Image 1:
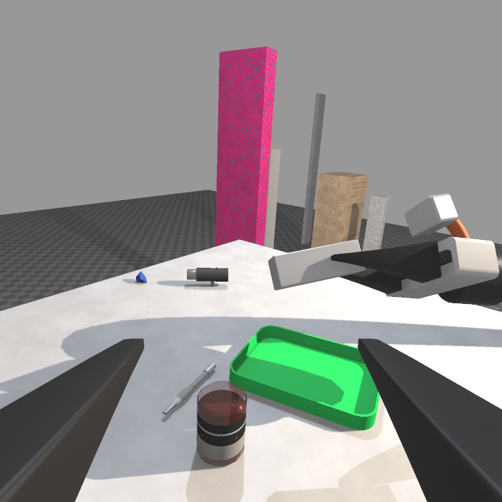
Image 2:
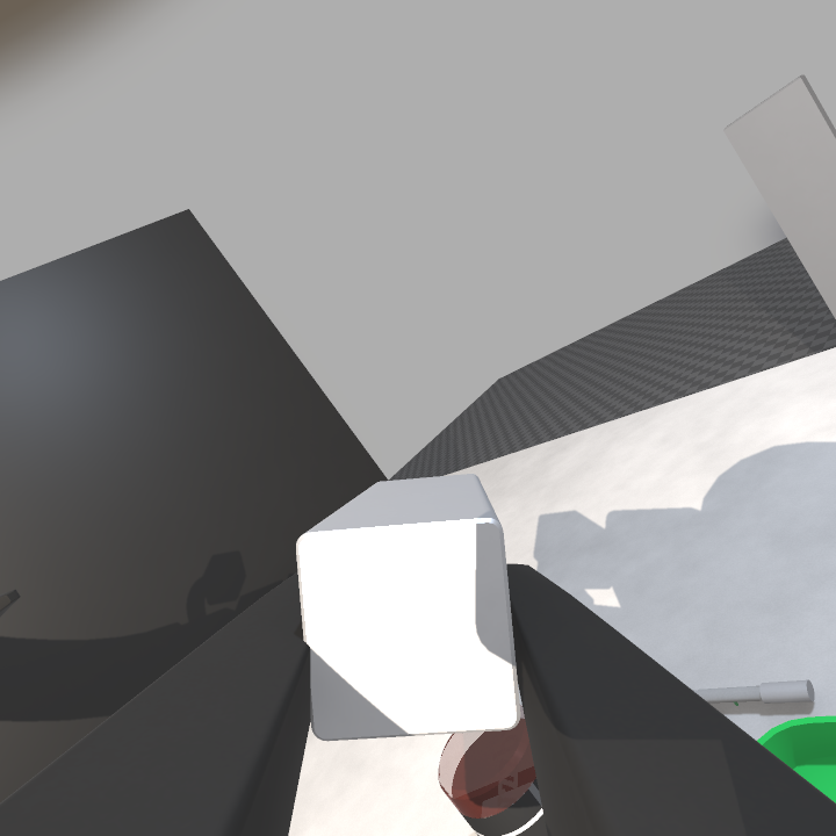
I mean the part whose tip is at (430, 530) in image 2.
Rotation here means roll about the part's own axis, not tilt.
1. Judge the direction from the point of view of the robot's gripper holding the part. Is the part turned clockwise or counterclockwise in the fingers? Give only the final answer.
counterclockwise
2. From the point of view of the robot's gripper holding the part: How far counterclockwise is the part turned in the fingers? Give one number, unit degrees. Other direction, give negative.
5
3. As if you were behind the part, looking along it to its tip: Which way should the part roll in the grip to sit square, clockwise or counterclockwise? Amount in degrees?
clockwise, 5°
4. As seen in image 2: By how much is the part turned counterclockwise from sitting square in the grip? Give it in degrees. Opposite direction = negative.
5
